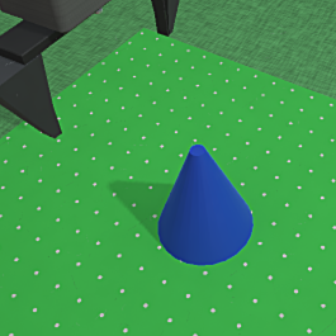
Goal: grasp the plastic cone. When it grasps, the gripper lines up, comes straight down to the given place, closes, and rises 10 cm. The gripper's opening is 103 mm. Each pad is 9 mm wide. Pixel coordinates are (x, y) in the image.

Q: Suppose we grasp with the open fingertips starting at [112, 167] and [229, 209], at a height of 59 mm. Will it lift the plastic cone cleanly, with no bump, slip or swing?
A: No.
